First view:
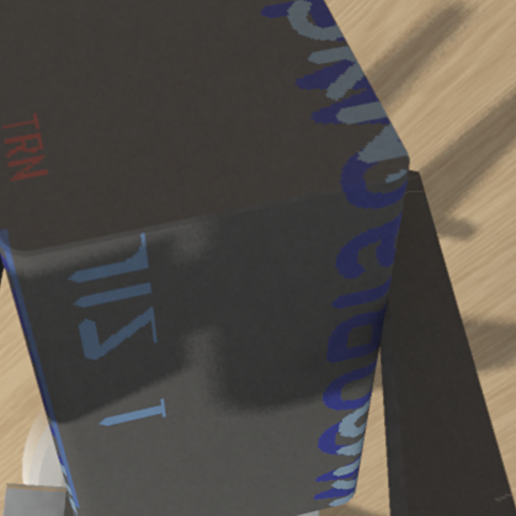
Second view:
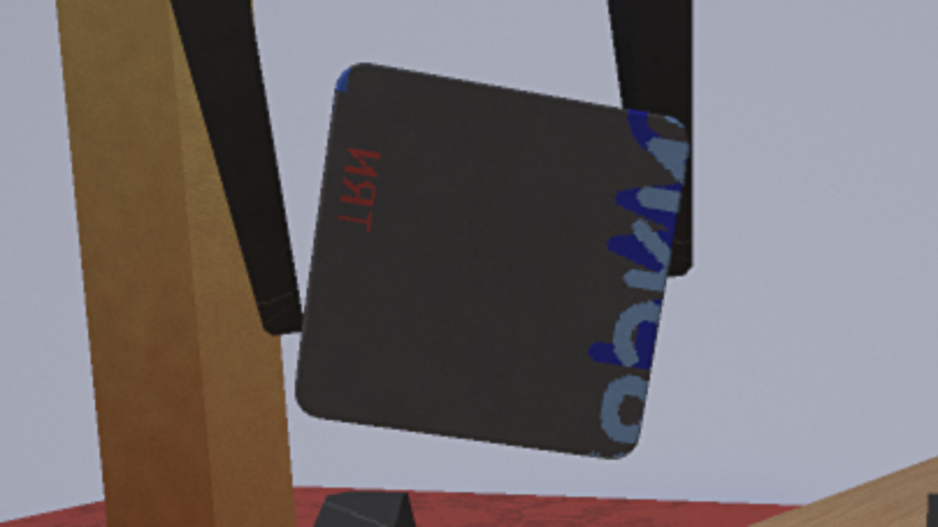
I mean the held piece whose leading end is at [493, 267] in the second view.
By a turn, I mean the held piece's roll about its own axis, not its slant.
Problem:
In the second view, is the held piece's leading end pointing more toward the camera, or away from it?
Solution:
toward
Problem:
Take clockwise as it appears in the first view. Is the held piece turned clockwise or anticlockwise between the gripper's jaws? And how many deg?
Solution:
anticlockwise, 17°
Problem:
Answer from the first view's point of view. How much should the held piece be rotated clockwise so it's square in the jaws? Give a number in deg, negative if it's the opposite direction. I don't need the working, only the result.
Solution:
17
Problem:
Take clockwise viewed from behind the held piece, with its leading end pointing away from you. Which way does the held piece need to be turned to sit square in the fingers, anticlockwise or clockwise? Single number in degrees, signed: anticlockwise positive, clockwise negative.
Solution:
-17
